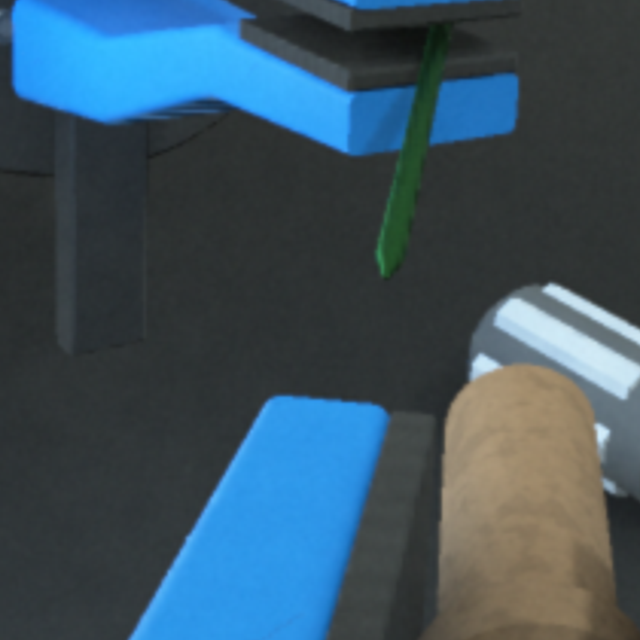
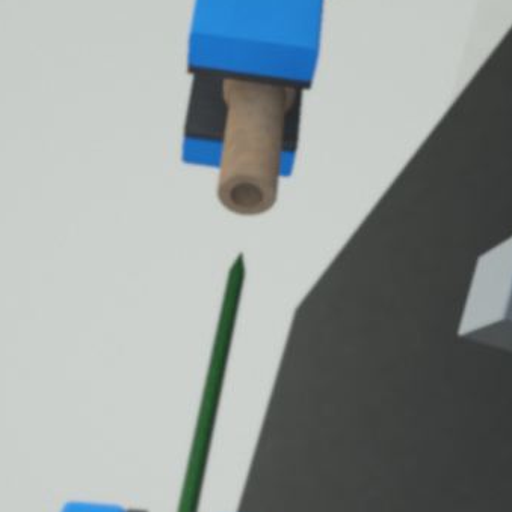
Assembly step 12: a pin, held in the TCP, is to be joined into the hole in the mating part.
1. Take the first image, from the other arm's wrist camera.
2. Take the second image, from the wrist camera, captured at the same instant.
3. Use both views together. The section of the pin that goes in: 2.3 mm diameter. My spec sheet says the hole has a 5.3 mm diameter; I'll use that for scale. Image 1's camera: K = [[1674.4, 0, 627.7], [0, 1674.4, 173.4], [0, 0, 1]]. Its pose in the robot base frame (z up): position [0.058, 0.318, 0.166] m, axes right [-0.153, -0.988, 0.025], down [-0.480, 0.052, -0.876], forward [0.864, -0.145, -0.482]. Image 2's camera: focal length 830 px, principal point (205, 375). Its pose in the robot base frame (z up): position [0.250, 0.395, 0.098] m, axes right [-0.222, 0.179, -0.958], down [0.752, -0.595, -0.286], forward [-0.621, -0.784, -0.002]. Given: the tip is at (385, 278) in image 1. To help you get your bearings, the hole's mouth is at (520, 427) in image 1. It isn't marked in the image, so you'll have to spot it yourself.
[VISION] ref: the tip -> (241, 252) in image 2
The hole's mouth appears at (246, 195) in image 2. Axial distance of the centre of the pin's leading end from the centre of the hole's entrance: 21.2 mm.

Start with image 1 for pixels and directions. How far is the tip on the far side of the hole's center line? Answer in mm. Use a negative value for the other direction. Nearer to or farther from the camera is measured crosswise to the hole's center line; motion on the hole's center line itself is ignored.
0
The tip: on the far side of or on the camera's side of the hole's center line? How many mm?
0 mm
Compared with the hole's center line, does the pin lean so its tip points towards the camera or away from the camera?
Away
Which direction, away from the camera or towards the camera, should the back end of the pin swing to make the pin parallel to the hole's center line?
Away
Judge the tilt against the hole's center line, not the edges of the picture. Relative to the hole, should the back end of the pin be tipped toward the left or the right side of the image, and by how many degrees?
Toward the left side, 3 degrees
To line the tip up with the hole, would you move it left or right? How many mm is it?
Right, 10 mm
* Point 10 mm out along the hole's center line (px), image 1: (518, 355)
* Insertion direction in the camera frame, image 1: [0.08, 0.37, -0.93]
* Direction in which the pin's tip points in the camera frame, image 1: [0.02, 0.42, -0.91]
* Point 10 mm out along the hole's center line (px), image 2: (241, 241)
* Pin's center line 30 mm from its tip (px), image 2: (200, 448)
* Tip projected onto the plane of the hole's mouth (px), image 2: (253, 147)
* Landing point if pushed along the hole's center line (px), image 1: (367, 418)
